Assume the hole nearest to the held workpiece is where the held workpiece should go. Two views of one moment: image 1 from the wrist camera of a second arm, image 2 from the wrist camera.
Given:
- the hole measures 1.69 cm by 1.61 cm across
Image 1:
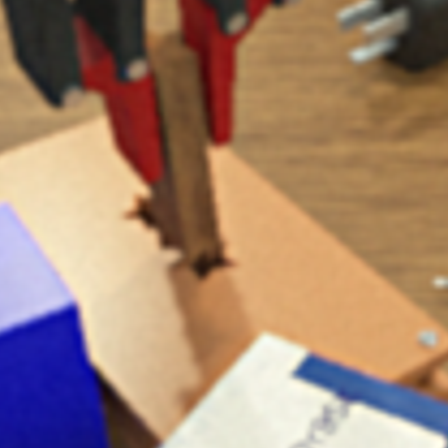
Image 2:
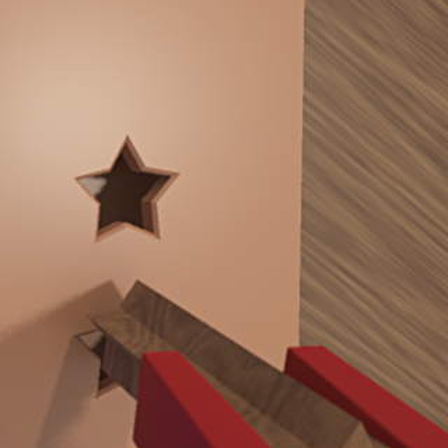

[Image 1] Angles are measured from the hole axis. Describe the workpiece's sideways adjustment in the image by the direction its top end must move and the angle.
Right, 2°
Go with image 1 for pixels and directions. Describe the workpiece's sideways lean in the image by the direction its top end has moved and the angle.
Left, 2°
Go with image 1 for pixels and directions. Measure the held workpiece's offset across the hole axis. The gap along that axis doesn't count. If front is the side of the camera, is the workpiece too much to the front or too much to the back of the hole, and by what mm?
Too much to the back, 3.5 mm.
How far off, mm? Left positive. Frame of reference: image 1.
2.6 mm
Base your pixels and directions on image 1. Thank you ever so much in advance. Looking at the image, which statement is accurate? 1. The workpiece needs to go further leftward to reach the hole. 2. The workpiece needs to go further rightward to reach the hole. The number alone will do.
2
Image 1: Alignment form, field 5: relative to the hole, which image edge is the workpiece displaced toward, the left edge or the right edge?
Left edge
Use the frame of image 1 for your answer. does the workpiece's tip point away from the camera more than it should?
yes
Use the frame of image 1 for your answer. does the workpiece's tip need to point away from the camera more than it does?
no
